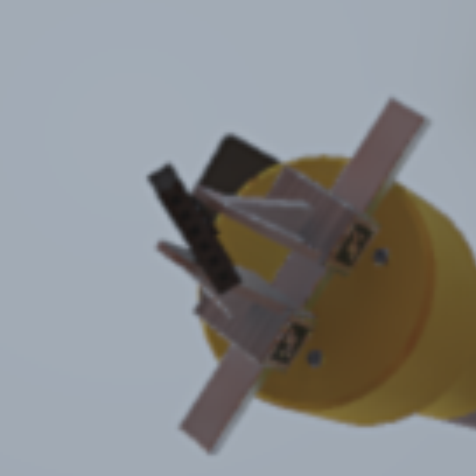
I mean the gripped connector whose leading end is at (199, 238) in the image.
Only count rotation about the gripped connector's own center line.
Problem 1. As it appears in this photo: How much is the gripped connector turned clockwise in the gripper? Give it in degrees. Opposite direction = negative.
26
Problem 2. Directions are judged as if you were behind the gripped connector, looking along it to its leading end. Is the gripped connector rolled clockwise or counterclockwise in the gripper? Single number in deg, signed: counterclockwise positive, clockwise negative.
26
